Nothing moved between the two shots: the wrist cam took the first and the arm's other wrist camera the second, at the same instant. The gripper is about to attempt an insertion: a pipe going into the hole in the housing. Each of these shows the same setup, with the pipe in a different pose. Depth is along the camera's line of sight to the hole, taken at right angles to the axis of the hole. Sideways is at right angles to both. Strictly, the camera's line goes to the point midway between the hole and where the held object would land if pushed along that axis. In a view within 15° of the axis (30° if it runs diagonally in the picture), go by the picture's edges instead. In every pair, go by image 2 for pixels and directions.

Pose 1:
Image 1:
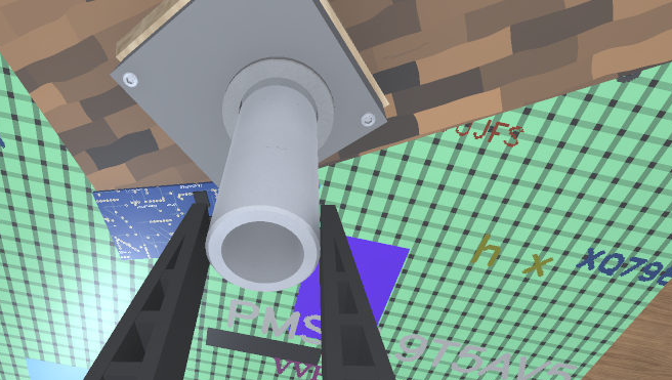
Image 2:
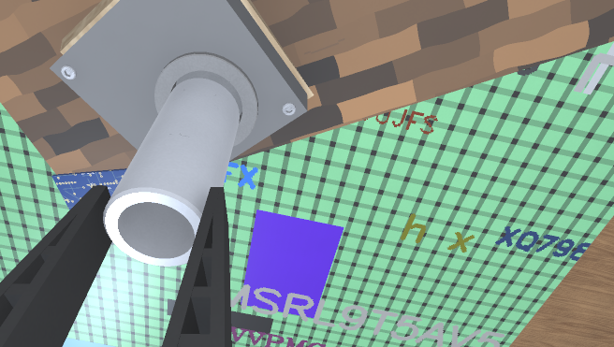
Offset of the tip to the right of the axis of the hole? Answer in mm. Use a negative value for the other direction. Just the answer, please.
0.0
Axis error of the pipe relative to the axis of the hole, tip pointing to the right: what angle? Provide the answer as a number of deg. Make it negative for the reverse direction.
0
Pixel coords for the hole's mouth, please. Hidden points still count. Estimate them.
[206, 106]
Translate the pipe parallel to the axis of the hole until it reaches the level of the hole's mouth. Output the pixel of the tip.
[206, 106]

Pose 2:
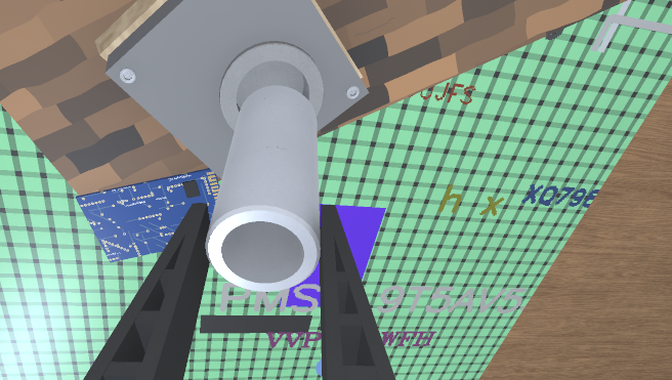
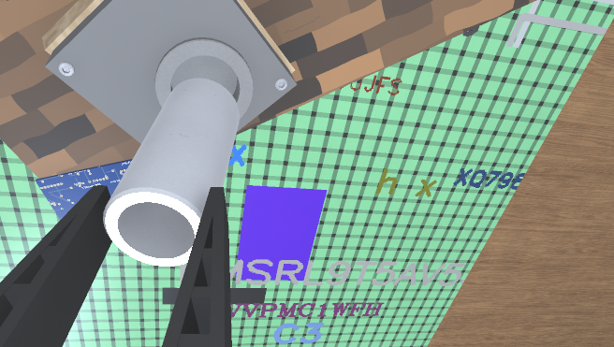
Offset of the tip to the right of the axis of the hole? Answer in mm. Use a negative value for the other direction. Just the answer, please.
-2.4
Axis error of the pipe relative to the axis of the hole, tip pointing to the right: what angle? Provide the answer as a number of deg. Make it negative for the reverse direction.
14
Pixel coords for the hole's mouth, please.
[205, 89]
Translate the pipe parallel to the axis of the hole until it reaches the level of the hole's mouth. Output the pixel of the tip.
[200, 90]

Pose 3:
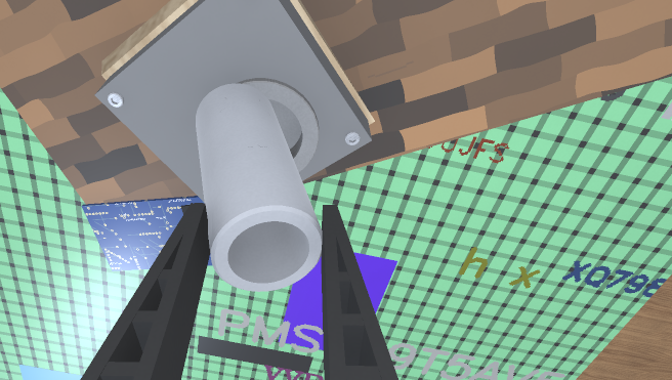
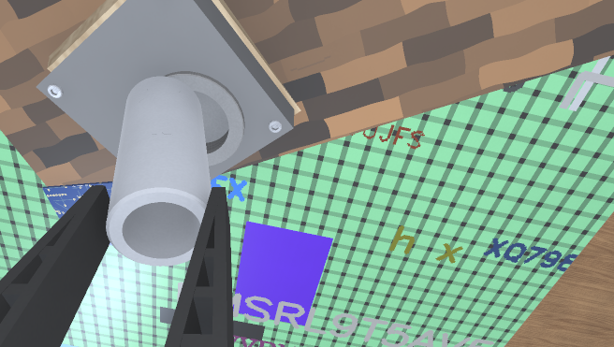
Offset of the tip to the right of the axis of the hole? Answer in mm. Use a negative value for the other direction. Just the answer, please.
-11.6
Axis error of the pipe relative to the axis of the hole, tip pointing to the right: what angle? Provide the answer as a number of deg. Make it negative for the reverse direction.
-12
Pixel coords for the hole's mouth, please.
[192, 124]
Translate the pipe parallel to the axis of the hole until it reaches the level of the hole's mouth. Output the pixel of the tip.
[166, 107]

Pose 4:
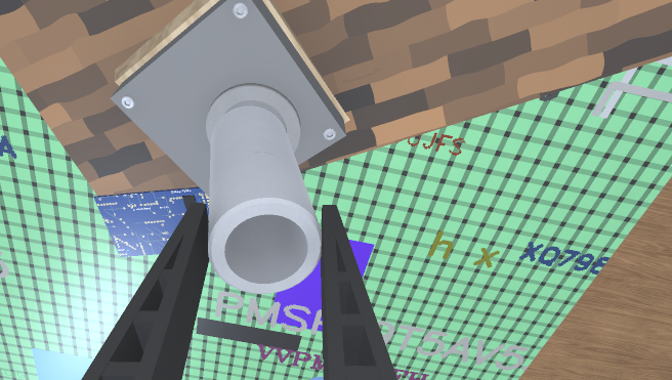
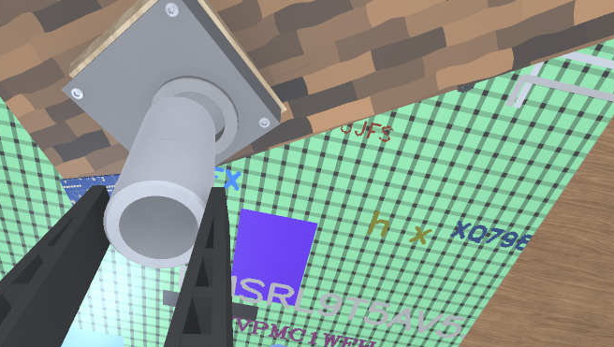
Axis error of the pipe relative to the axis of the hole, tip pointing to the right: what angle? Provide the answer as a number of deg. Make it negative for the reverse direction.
-4
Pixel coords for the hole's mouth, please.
[194, 120]
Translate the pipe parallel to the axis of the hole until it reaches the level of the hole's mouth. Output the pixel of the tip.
[194, 98]
